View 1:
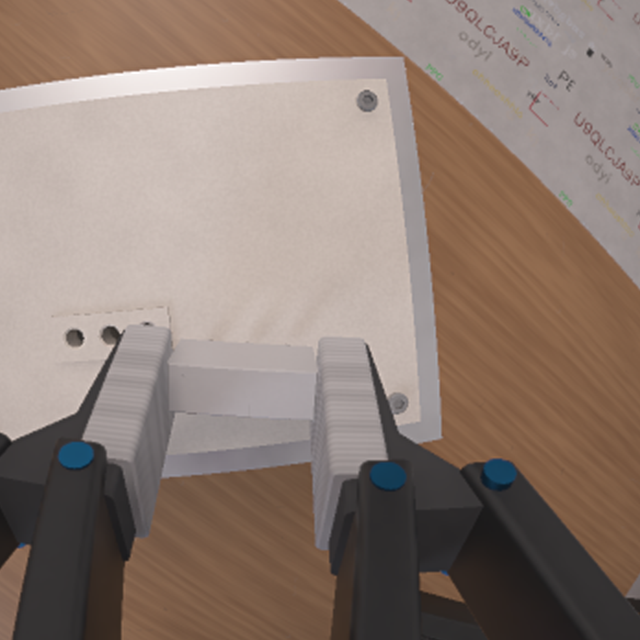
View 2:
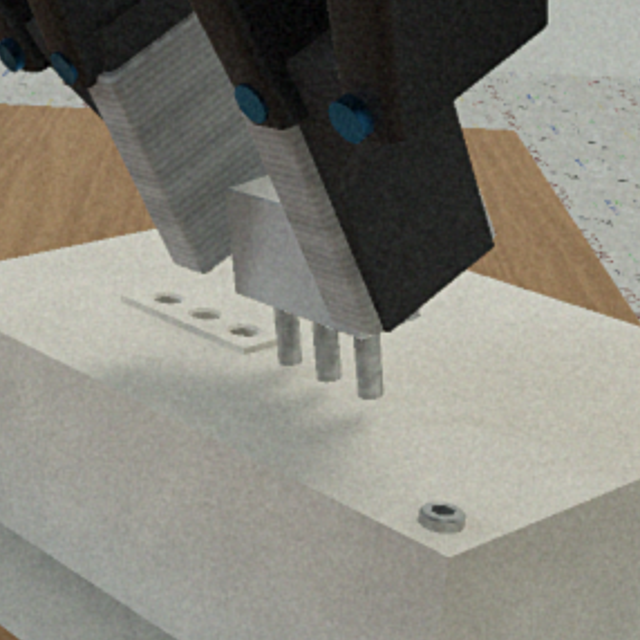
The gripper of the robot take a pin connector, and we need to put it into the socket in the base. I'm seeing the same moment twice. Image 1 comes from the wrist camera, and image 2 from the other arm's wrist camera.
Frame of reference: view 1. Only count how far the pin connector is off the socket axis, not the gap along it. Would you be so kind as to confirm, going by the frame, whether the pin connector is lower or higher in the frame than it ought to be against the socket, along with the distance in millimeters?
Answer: Lower, 2.5 mm
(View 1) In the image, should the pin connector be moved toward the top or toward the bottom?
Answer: Top
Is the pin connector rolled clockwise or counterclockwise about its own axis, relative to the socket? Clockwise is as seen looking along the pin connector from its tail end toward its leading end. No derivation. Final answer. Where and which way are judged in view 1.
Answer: clockwise
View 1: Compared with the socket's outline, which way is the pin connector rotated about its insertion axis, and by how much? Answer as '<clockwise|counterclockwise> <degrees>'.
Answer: clockwise 9
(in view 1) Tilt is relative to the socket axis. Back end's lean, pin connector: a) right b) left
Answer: b
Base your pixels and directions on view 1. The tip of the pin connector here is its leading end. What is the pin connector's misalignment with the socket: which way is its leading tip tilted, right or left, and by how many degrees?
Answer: Right, 5 degrees
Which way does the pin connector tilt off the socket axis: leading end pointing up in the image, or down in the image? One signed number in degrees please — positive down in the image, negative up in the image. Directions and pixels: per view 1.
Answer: -9
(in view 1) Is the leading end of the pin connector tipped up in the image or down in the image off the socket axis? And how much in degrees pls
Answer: 9° up
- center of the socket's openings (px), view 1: (110, 335)
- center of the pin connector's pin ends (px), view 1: (247, 349)
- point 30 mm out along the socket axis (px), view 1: (73, 359)
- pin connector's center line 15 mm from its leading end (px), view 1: (244, 374)
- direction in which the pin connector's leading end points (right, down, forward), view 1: [-0.02, -0.12, 0.99]
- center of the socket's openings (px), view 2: (205, 313)
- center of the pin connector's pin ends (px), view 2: (329, 377)
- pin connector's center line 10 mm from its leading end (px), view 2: (323, 304)
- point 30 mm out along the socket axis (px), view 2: (223, 106)
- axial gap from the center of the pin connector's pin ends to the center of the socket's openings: 1.1 mm
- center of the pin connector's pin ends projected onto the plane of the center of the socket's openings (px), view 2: (328, 385)
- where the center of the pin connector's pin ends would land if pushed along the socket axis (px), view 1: (247, 348)
